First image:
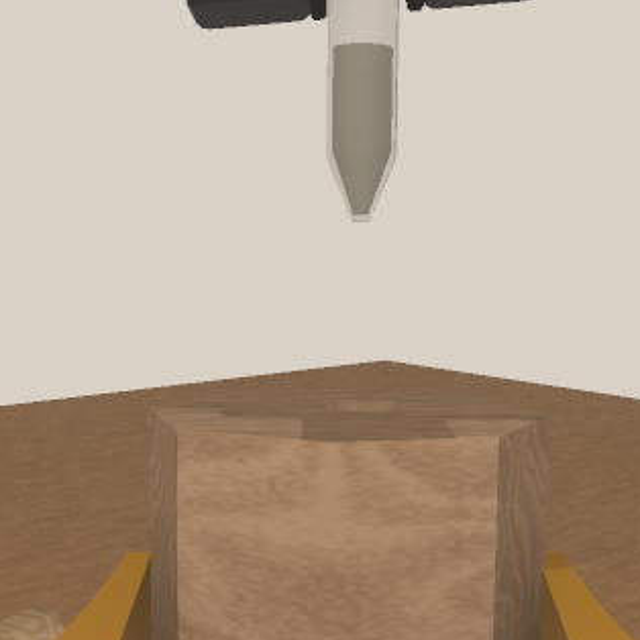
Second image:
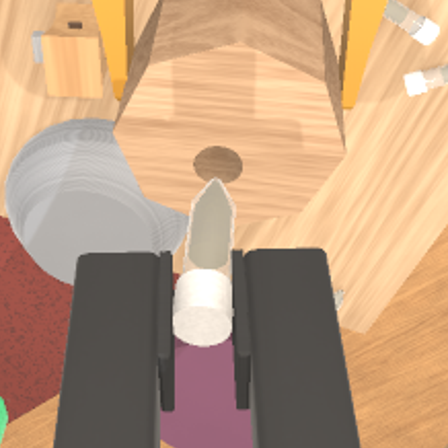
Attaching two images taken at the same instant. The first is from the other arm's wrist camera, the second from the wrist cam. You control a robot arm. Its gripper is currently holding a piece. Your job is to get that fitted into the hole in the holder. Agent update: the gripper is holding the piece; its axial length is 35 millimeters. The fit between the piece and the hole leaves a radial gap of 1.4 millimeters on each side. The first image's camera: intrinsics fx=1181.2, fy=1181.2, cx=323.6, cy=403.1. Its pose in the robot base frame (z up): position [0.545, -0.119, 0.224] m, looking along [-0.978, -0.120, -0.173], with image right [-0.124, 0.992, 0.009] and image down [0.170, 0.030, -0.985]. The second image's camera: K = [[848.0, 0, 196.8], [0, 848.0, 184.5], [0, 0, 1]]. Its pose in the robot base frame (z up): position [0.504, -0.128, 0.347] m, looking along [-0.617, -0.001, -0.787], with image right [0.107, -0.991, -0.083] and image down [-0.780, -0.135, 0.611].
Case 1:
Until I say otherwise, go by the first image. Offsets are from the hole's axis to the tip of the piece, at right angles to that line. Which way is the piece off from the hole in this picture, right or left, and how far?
Left, 0.7 mm
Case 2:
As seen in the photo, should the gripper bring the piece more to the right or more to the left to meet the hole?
It should bring it more to the right.
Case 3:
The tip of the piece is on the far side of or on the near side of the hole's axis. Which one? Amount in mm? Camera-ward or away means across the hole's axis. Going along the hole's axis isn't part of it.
Near side, 15.2 mm
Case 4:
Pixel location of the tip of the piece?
(360, 221)
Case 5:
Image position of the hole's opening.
(363, 405)
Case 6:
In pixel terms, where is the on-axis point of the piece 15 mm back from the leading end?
(362, 89)
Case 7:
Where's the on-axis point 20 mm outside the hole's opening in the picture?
(365, 251)
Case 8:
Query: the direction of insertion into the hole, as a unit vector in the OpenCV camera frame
[-0.01, 0.99, 0.13]
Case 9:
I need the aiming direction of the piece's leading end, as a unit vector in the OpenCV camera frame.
[-0.01, 0.99, 0.13]
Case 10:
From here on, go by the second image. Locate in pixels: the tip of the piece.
(215, 181)
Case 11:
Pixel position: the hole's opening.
(218, 165)
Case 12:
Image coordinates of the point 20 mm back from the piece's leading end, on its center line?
(208, 257)
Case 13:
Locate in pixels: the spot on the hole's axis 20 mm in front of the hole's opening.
(211, 227)
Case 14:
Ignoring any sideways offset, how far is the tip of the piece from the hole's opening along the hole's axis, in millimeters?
23.4 mm
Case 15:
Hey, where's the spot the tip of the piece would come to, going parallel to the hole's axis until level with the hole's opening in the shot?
(223, 109)
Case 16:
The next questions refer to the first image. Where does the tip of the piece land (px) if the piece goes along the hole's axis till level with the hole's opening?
(357, 421)
